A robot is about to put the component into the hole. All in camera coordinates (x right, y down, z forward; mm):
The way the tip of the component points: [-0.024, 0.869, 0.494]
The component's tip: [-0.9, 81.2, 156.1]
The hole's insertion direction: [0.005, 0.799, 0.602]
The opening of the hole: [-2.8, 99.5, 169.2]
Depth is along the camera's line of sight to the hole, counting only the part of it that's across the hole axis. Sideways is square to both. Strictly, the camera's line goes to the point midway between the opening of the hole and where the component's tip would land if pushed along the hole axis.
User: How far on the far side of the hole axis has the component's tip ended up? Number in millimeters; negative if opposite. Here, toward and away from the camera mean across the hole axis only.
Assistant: 0.5
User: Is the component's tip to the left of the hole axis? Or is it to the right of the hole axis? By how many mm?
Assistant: Right, 2.1 mm
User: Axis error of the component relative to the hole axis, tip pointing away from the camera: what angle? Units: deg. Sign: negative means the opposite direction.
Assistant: -7
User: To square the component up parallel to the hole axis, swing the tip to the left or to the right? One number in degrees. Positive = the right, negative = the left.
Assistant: 2
